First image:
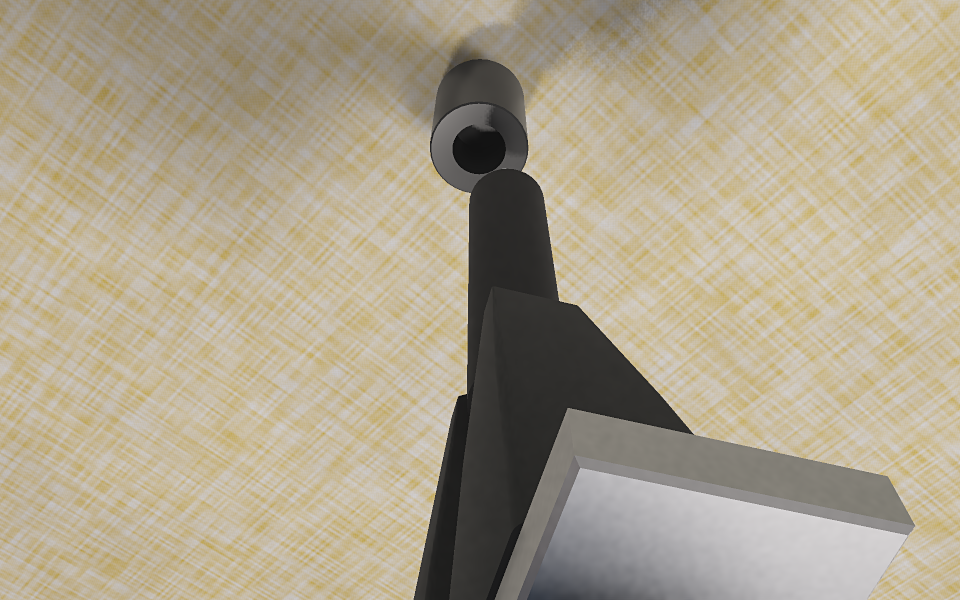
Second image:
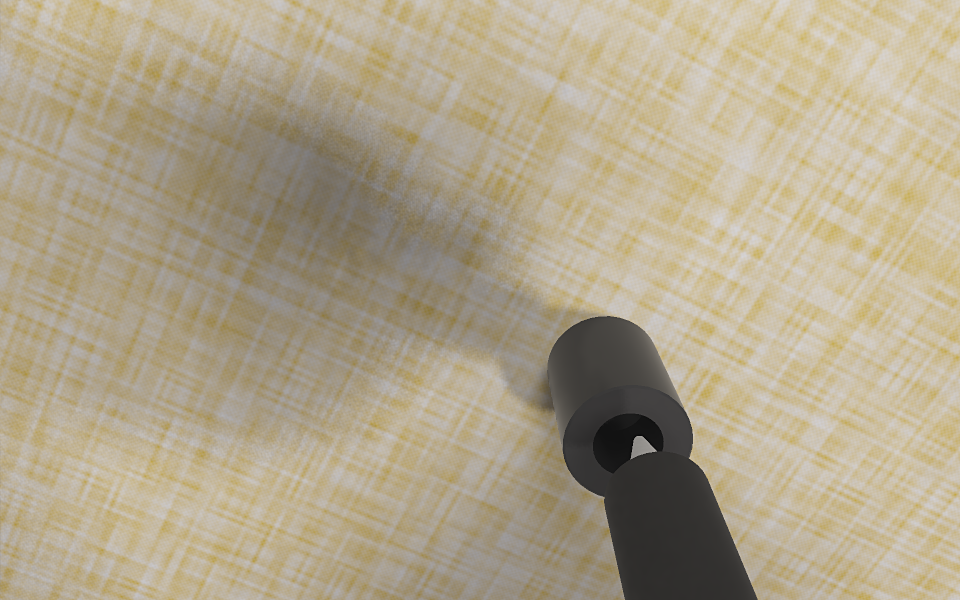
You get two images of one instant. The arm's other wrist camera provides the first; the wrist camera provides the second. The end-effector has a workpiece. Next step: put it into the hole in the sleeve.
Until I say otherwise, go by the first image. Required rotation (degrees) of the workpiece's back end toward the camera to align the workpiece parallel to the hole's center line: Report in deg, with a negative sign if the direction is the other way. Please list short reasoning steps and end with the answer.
Tip at (504, 171)
50 mm back along its center line: (511, 275)
If it were straight, that would be at (508, 280)
The difference has a component of 4.3 px toward the camera
At about 4.66 px/mm, that's 4.3 / 4.66 = 0.9 mm
Its back end leans asin(0.9 / 50) = 1° that way, so its tip points away from the camera
=> -1
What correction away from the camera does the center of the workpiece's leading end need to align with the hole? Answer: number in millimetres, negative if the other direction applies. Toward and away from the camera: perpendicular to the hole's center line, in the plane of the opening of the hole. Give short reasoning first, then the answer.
The first image: tip at (504, 171), hole at (479, 149)
The second image: tip at (639, 440), hole at (628, 444)
Let g be the gap along the axis, d the offset away from the first image's camera, and s the offset to the right in the first image
s ≈ 5.9 mm
In the first image it looks 4.9 mm out along the axis: 0.38 g + 0.92 d - 0.03 s = 4.9
In the second image it looks -0.1 mm out along the axis: 0.52 g + 0.05 d - 0.85 s = -0.1
Solving: g = 9.3 mm, d = 1.7 mm
=> -1.7
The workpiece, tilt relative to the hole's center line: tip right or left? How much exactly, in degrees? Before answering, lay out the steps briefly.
Tip at (504, 171)
50 mm back along its center line: (511, 275)
If it were straight, that would be at (508, 280)
The difference has a component of 3.2 px right
At about 5.37 px/mm, that's 3.2 / 5.37 = 0.6 mm
Its back end leans asin(0.6 / 50) = 1° that way, so its tip points left
=> 1° left
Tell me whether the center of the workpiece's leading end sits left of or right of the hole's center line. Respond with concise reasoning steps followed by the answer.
Tip at (504, 171), hole at (479, 149)
Gap along the axis ≈ 9.4 mm
Pushed straight in, it lands at (504, 155)
Its miss has a component of 24.9 px right
Scale that way ≈ 4.2 px/mm
Offset = 24.9 / 4.2 = 5.9 mm
=> Right
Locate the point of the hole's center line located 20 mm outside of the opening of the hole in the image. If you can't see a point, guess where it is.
(478, 184)
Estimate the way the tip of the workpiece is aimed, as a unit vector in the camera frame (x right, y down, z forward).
[0.00, -0.50, 0.86]
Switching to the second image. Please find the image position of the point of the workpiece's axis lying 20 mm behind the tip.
(659, 506)
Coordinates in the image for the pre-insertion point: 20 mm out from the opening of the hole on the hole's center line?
(648, 507)
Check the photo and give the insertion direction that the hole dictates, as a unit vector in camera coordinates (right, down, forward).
[-0.02, -0.36, 0.93]
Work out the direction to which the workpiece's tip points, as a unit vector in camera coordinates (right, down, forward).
[0.00, -0.36, 0.93]
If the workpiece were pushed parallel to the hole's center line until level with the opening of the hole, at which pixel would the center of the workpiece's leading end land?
(630, 414)
